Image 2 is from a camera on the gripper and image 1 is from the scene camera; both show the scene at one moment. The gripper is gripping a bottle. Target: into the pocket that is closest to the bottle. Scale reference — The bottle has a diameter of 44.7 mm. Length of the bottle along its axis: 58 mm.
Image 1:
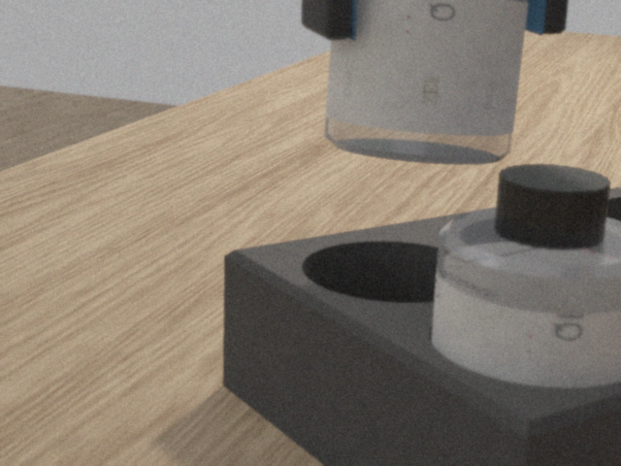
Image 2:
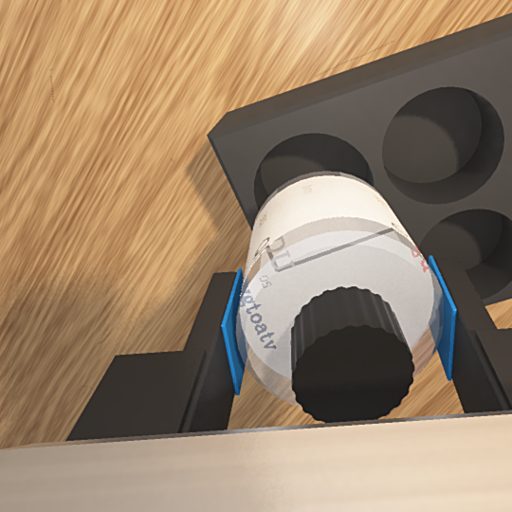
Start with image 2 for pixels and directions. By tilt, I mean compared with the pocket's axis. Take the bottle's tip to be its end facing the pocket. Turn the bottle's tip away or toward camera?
toward
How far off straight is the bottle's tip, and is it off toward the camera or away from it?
5°, away from the camera
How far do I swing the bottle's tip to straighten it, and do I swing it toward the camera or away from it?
5°, toward the camera
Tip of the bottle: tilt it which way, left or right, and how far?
4° to the right
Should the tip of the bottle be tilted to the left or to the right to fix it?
The tip should be tilted to the right.
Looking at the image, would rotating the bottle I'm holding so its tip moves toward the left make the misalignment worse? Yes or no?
Yes
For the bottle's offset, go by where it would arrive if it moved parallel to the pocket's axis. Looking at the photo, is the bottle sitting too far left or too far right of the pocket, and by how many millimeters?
Too far right, 2.9 mm
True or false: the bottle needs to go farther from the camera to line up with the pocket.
False
